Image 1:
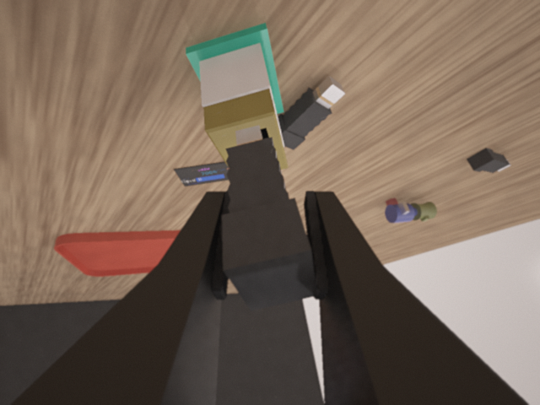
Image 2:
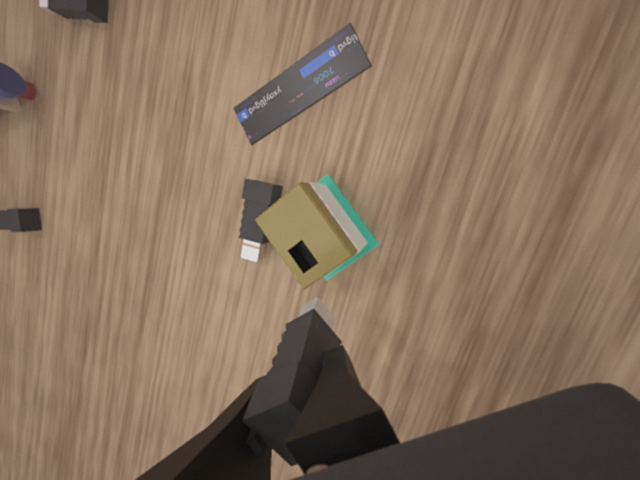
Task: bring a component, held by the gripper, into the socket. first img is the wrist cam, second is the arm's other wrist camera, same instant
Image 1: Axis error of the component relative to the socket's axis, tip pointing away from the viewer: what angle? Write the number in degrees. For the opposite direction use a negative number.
17

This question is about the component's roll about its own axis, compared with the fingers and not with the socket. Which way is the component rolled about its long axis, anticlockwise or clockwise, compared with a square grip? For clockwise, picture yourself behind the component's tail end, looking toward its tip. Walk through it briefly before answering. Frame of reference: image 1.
Across its tip, its midline runs from (240, 145) to (262, 140)
Square in the fingers, that would run from (240, 143) to (262, 141)
So it's rolled about 11° anticlockwise
So: anticlockwise

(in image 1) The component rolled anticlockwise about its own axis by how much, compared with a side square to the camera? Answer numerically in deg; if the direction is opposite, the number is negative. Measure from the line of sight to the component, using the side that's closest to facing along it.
5

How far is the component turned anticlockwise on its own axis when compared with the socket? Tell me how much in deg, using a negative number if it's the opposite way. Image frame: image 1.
-3

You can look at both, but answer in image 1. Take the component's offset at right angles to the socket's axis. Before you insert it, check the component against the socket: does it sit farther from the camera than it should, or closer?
Closer
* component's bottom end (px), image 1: (251, 142)
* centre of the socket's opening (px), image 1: (259, 140)
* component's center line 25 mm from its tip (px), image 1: (260, 191)
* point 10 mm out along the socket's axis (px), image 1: (262, 157)
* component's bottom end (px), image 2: (318, 311)
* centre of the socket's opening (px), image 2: (302, 256)
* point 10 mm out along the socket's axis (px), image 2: (295, 260)
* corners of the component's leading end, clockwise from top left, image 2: (303, 305), (317, 296), (334, 317), (320, 324)
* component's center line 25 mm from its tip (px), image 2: (308, 355)
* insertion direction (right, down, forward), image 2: [0.28, -0.13, 0.95]
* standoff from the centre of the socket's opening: 20.3 mm
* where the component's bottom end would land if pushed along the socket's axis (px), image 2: (330, 296)
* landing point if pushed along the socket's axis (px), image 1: (244, 101)

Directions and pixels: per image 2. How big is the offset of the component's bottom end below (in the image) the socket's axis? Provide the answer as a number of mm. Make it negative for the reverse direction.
18.7

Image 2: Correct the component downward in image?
No
